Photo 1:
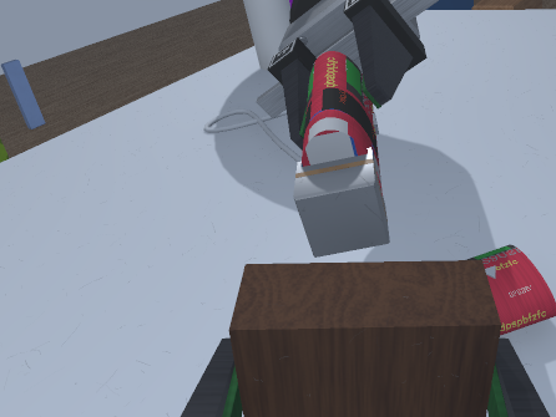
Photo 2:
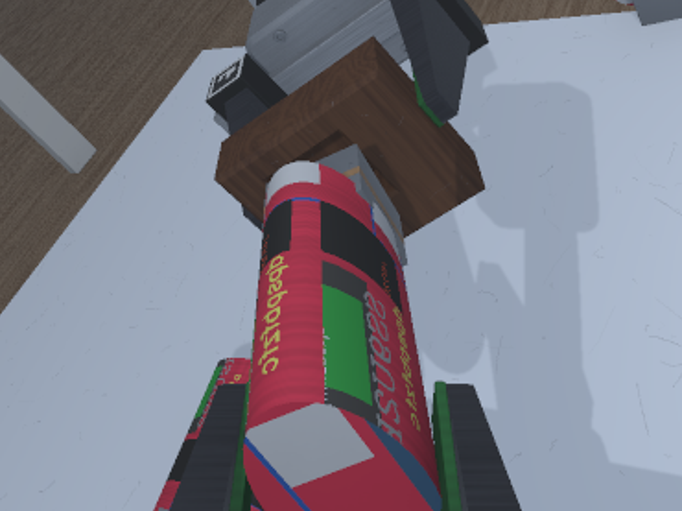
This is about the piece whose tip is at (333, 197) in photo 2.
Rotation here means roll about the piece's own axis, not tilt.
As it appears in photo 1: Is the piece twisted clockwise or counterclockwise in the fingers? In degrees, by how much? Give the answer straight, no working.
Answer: Clockwise, 27°
